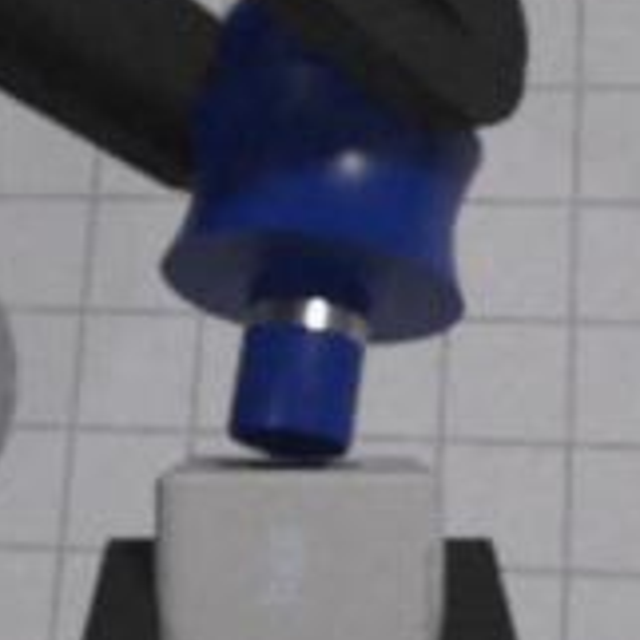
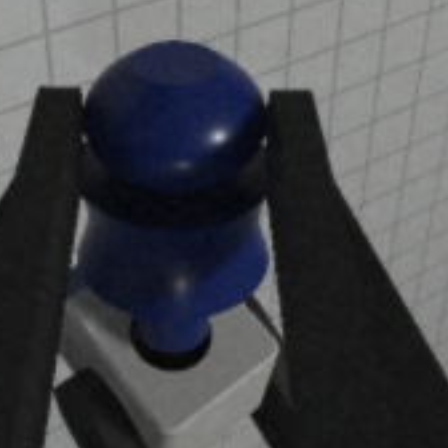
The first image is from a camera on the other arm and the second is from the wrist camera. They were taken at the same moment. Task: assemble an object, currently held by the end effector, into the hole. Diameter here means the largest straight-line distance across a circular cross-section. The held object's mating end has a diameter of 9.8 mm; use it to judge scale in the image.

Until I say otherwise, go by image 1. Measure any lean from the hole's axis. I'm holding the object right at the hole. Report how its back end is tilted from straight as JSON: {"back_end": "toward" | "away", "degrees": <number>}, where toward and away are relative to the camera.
{"back_end": "away", "degrees": 17.1}
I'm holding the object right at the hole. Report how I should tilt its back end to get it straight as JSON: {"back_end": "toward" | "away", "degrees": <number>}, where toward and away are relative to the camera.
{"back_end": "toward", "degrees": 17.1}
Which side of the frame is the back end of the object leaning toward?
Right
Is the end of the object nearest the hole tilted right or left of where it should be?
left
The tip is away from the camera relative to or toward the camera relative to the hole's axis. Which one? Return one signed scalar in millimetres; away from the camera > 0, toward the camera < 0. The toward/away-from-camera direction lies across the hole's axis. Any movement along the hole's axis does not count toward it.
0
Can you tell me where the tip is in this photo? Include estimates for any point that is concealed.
(288, 444)
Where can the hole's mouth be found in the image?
(288, 465)
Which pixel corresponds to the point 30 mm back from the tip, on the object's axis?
(341, 97)
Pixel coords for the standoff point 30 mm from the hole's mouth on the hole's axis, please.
(288, 76)
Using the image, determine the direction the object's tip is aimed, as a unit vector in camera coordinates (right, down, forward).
[-0.14, 0.95, -0.27]
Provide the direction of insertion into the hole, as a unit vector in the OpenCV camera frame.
[0.00, 1.00, 0.03]
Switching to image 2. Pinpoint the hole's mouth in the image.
(171, 332)
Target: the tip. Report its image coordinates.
(172, 326)
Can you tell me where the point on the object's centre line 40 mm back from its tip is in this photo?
(175, 64)
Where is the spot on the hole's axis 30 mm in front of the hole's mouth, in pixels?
(193, 205)
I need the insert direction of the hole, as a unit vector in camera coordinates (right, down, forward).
[-0.08, 0.69, 0.72]
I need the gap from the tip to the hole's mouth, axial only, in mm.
2 mm
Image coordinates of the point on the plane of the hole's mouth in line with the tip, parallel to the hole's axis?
(171, 332)
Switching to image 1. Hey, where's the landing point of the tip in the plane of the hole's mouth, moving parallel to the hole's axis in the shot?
(288, 465)
